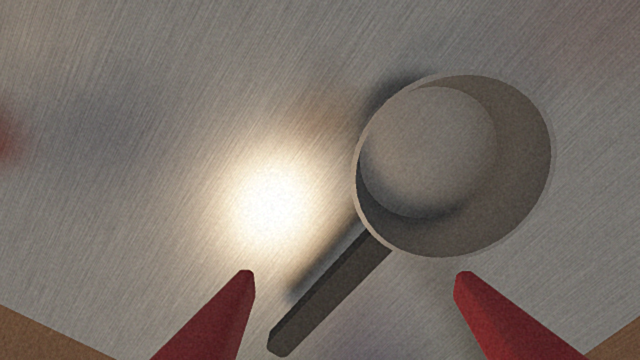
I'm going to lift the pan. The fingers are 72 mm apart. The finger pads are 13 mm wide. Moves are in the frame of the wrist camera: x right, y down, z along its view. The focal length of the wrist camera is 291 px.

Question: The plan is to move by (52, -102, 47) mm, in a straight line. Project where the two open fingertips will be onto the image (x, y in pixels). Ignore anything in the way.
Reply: (373, 58) and (511, 57)

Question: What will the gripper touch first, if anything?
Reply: Nothing
